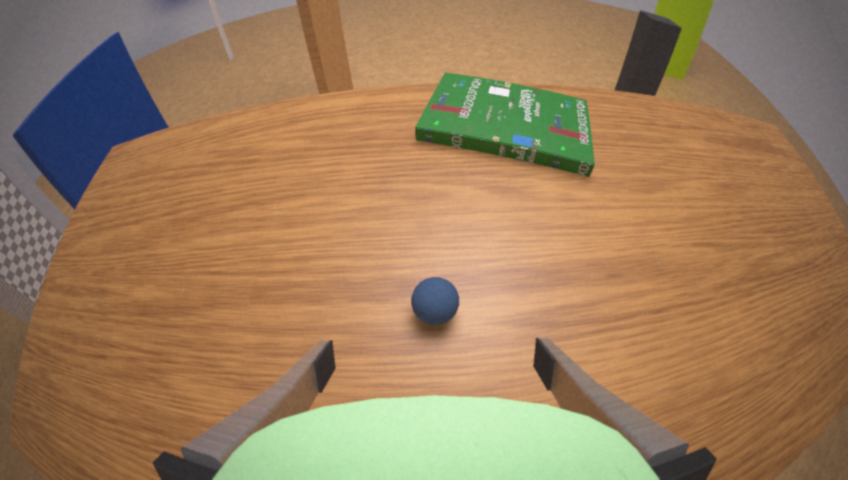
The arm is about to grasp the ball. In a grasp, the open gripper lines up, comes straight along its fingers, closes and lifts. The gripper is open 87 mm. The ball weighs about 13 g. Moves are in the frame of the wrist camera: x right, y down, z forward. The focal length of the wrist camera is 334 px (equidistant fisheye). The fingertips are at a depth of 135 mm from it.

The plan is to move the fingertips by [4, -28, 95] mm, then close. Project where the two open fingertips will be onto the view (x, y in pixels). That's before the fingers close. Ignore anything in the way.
[374, 271] and [498, 269]

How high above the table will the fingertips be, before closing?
34 mm

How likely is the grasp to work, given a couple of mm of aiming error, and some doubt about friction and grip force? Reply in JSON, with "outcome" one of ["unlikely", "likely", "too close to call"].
{"outcome": "unlikely"}

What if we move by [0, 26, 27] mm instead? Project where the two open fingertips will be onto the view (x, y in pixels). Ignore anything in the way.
[350, 382] and [514, 381]
